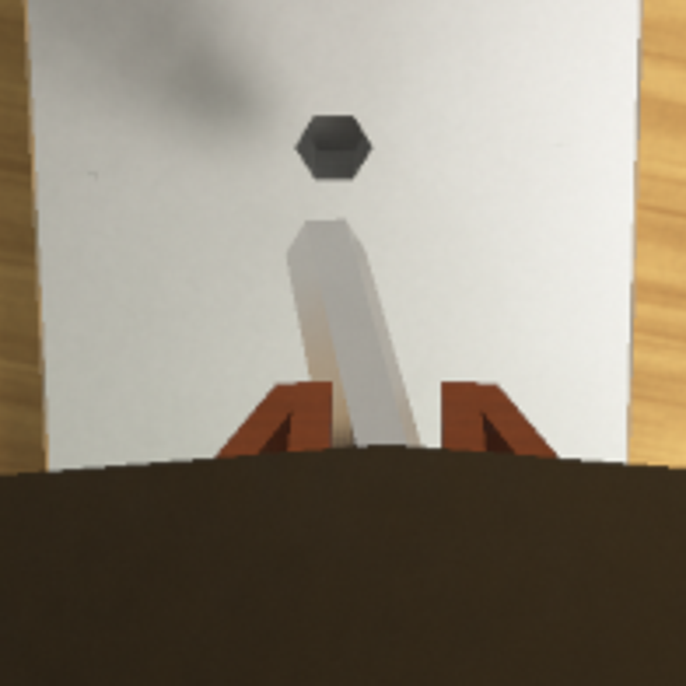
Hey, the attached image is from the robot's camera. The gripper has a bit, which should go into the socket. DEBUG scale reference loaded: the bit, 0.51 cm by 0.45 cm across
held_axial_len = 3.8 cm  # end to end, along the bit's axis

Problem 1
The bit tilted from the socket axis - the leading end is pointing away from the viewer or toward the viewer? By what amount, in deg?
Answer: 0°

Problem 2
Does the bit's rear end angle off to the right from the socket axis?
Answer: Yes

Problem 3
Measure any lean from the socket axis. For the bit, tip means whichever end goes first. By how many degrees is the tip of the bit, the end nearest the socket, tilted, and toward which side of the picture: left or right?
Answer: 7° to the left

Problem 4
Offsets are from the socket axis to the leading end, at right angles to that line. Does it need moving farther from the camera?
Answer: No.

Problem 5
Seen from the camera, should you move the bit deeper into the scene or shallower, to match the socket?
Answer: Shallower

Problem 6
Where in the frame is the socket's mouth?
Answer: (333, 147)

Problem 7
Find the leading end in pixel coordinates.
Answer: (325, 250)

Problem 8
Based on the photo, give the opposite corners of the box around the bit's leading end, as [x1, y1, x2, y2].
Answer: [287, 217, 362, 283]

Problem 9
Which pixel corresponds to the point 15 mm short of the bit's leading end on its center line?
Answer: (350, 353)

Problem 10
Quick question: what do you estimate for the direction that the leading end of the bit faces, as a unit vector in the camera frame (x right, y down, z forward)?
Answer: [-0.12, -0.26, 0.96]
